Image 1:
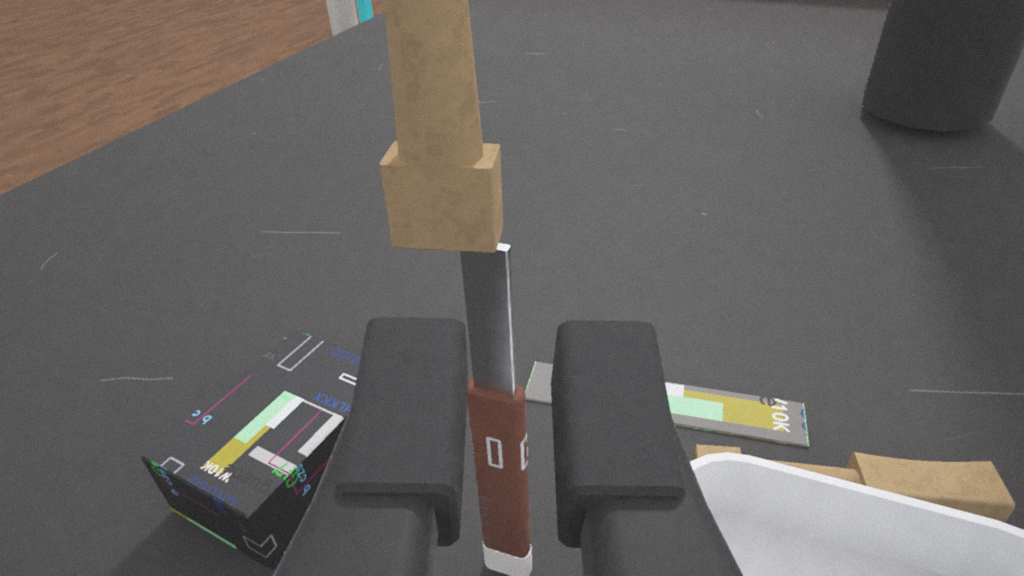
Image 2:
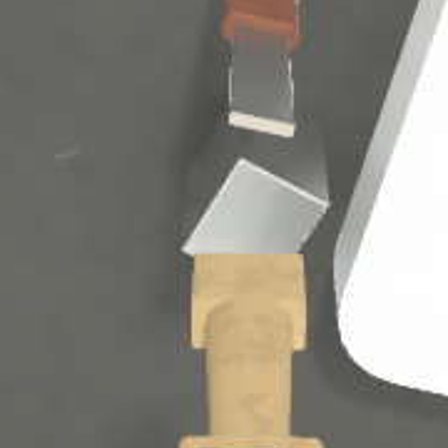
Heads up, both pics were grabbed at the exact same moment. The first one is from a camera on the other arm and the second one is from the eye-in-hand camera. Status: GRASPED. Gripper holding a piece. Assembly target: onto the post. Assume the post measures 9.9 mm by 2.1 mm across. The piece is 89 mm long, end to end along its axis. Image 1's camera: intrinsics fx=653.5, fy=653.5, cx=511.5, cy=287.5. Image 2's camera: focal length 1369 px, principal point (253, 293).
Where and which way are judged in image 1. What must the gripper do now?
Turn the piece 12° clockwise, as seen from its tail end. Move the piece 5.9 mm right and 17.8 mm to the far side. Then slide it straight on.
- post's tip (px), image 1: (484, 244)
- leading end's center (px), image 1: (449, 237)
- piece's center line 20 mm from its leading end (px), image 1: (436, 112)
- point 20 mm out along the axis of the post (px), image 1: (477, 146)
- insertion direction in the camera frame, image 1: [0.04, 0.80, 0.61]
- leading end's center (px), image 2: (248, 276)
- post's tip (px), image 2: (261, 124)
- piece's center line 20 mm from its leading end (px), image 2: (249, 347)
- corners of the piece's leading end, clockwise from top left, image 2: (194, 251), (302, 253), (300, 300), (194, 299)
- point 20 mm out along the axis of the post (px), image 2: (262, 183)
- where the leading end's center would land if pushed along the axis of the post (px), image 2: (248, 233)
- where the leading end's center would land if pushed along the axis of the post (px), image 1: (456, 305)
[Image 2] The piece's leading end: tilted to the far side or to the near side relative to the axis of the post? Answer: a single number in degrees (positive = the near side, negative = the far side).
-1
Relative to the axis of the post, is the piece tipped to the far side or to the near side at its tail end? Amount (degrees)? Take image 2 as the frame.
1° to the near side
